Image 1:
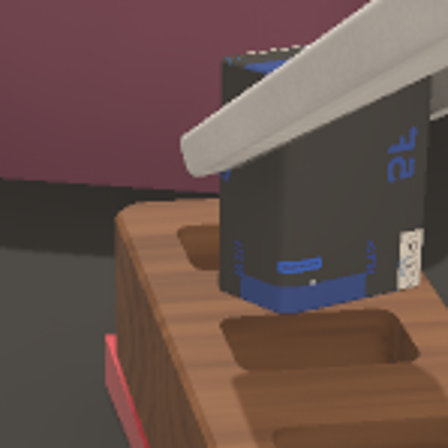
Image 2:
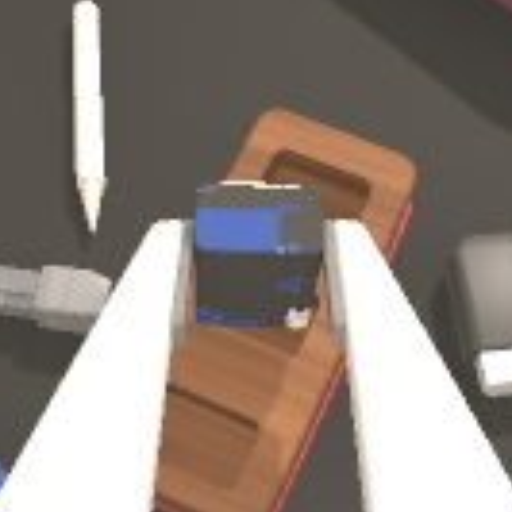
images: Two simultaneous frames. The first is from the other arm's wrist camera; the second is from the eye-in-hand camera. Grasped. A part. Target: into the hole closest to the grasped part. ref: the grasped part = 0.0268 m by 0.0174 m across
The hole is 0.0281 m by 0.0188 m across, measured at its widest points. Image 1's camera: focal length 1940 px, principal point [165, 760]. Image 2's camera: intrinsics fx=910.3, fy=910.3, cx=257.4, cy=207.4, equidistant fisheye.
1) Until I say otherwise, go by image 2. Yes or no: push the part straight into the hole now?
No. Tilt the part's rear end 3 deg left and 7 deg closer to the camera, pivoting on its leading end. Turn it 24 deg clockwise, as seen from its rear end. Shift the part 0.12 cm right and 0.06 cm farther from the camera. Then slide it straight in.
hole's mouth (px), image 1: [318, 339]
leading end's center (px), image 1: [319, 287]
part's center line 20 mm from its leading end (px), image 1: [324, 149]
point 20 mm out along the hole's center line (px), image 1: [328, 212]
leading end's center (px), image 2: [251, 295]
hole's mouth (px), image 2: [257, 307]
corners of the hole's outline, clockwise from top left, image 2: [221, 254], [324, 296], [294, 362], [188, 317]
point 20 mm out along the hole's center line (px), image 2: [256, 274]
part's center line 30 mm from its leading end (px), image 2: [259, 223]
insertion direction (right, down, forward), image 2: [0.00, 0.47, 0.88]
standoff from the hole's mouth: 0.90 cm
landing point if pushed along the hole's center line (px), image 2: [251, 309]
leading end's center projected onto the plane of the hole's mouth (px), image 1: [315, 342]
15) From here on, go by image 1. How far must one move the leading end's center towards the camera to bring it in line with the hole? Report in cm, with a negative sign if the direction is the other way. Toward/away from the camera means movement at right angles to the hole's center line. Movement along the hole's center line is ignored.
-0.13
